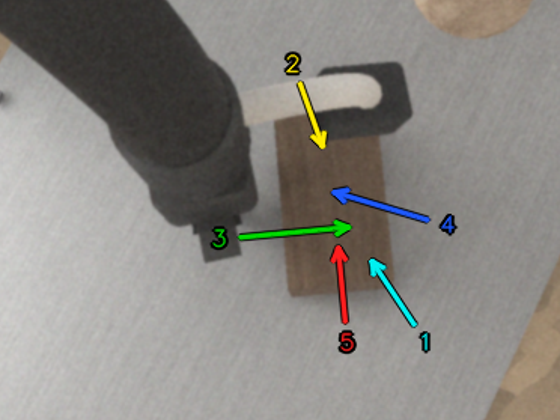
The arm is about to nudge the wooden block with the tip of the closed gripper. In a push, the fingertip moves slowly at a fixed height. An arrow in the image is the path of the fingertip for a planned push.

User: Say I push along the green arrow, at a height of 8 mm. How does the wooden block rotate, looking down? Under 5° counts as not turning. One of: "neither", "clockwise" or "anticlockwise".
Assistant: anticlockwise
